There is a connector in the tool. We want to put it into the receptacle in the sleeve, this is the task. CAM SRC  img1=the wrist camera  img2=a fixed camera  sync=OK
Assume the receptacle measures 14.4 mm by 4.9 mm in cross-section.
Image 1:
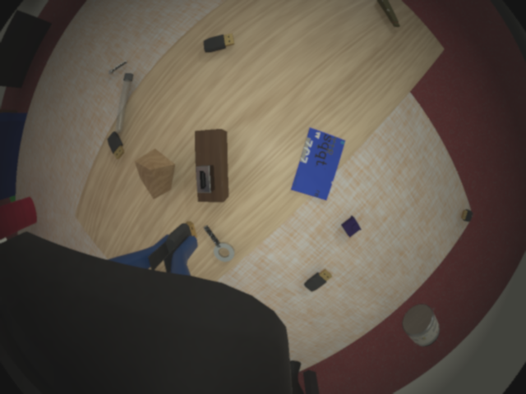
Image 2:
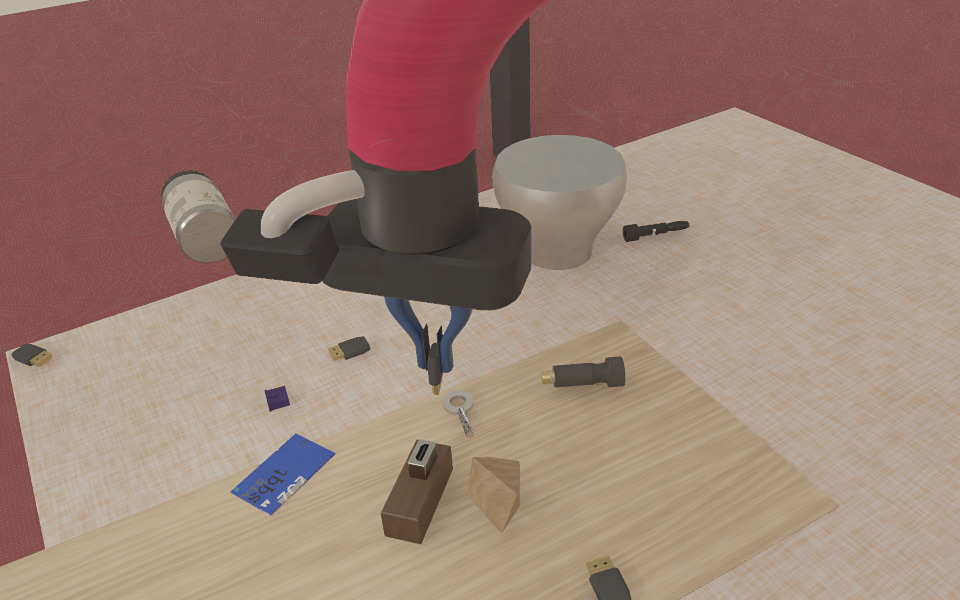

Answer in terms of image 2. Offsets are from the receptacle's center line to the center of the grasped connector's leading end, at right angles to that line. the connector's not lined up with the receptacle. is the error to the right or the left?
to the right
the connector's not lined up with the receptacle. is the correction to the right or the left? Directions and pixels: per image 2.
to the left
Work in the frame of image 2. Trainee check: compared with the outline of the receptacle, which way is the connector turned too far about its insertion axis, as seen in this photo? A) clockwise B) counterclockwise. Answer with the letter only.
B
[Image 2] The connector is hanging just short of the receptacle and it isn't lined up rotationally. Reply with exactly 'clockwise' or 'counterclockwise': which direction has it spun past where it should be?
counterclockwise
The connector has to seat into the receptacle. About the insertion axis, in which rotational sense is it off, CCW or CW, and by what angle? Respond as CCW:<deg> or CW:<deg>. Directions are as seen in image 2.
CCW:8
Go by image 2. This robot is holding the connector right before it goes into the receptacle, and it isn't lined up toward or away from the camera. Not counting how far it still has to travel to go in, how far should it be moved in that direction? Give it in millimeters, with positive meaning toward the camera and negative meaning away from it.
+28.1 mm
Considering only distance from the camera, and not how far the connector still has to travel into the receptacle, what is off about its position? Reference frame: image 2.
It is too far from the camera
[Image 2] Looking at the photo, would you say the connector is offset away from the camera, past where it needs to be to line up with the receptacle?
Yes
